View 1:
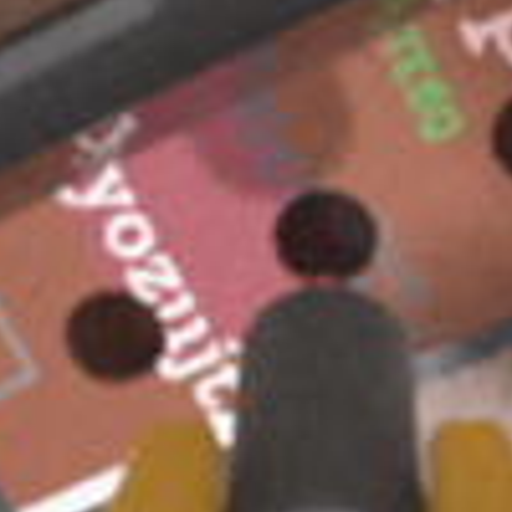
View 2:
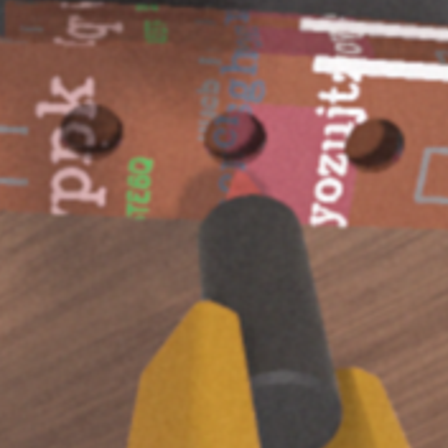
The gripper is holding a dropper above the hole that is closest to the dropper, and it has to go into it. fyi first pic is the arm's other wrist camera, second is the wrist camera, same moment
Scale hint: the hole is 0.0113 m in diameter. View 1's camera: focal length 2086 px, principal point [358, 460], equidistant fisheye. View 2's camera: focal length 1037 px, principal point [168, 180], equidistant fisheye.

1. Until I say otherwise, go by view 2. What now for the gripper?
It's lined up and straight, so guide it straight in.
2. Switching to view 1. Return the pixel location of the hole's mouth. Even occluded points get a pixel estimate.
[325, 239]
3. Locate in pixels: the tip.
[325, 286]
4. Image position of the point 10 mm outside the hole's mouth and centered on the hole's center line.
[325, 275]
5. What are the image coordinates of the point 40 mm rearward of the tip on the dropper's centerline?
[324, 477]
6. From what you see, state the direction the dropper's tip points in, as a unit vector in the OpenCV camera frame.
[-0.01, -0.46, 0.89]
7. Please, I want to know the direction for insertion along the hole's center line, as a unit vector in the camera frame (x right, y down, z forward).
[-0.01, -0.46, 0.89]
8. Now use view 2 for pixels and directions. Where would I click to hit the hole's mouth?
[235, 139]
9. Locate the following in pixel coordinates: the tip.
[240, 177]
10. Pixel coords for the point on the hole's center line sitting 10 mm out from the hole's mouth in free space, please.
[239, 167]
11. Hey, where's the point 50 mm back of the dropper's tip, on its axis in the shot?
[271, 382]
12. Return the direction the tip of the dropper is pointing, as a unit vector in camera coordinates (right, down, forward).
[-0.02, -0.51, 0.86]
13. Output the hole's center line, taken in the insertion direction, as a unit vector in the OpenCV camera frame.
[-0.02, -0.51, 0.86]
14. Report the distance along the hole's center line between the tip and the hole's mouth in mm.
13 mm
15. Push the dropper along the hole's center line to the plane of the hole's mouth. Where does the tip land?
[234, 139]
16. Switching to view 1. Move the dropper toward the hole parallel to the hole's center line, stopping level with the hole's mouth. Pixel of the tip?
[325, 238]
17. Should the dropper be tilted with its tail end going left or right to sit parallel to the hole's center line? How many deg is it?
0.0°
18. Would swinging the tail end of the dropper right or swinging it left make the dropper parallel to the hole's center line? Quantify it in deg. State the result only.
0.0°
